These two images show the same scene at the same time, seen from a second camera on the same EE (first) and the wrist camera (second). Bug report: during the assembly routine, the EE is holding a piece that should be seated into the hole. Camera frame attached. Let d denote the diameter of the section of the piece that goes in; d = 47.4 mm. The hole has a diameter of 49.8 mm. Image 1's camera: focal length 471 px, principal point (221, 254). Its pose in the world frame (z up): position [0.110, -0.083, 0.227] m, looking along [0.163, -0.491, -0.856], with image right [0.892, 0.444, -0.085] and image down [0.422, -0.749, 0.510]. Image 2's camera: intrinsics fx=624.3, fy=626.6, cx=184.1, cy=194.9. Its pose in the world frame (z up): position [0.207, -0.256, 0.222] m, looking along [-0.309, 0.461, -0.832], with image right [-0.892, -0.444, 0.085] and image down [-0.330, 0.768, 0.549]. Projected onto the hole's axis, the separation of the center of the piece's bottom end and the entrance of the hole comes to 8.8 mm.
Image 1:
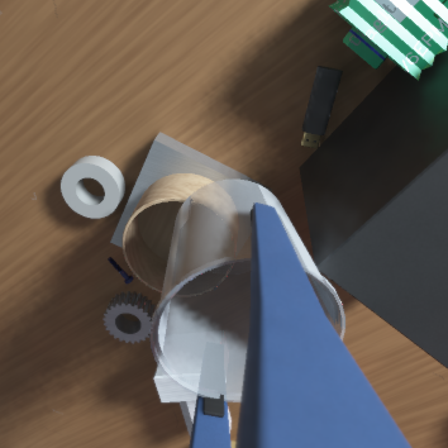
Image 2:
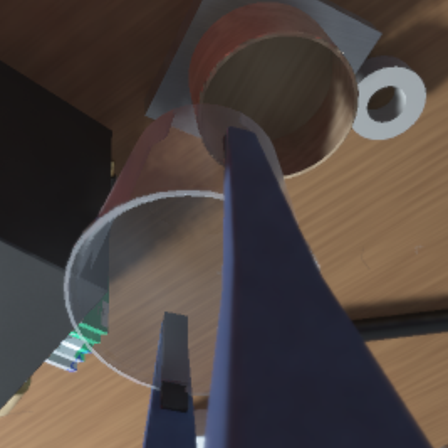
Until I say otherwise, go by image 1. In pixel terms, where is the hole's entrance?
(178, 250)

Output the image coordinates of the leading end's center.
(230, 230)

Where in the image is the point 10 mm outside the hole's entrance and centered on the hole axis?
(174, 262)

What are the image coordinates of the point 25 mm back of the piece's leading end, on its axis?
(236, 264)

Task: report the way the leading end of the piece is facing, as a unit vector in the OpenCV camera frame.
[-0.07, -0.56, 0.83]

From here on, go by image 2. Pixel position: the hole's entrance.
(278, 111)

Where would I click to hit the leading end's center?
(204, 172)

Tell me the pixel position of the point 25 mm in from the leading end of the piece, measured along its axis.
(200, 213)

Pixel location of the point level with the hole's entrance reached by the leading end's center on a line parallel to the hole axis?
(201, 159)

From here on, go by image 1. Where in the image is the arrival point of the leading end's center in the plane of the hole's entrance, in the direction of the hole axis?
(232, 221)

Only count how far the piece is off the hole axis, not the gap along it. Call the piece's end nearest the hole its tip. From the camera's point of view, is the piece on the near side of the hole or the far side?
The near side.

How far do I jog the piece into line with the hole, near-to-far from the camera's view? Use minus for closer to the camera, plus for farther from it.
+21 mm

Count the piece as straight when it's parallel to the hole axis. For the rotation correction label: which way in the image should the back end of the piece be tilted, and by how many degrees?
Left, 9°

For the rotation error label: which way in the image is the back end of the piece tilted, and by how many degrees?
Right, 9°

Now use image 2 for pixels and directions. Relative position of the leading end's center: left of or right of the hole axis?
left

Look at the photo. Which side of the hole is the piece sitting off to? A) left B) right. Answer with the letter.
A

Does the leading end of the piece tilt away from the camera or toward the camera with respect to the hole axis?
away

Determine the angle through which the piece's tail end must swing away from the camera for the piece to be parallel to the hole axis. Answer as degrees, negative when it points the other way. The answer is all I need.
+6
